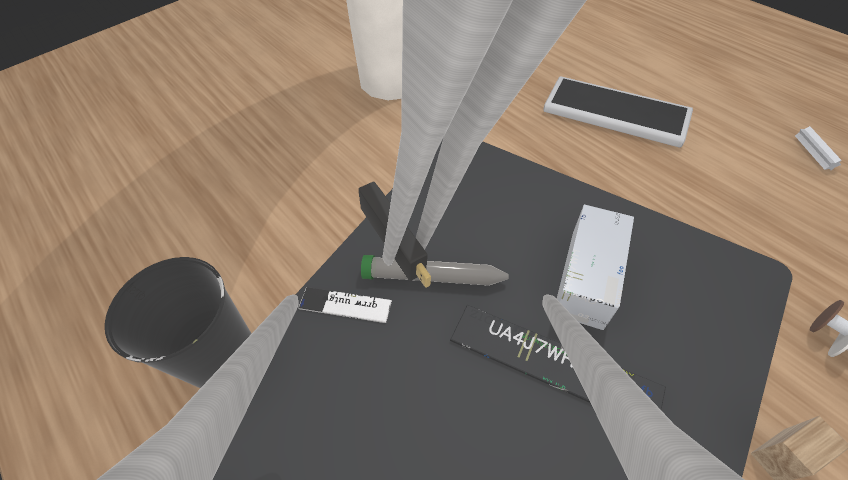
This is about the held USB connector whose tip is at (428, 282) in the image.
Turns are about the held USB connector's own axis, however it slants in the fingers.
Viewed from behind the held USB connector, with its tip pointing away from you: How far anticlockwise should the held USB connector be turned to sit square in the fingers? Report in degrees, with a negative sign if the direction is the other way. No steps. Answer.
17
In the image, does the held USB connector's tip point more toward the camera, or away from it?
toward
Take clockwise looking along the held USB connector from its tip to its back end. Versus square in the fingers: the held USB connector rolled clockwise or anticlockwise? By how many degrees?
anticlockwise, 17°
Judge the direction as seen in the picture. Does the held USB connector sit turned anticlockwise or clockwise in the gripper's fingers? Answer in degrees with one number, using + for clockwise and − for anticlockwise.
-17
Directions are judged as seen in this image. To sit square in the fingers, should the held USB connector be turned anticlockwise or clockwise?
clockwise
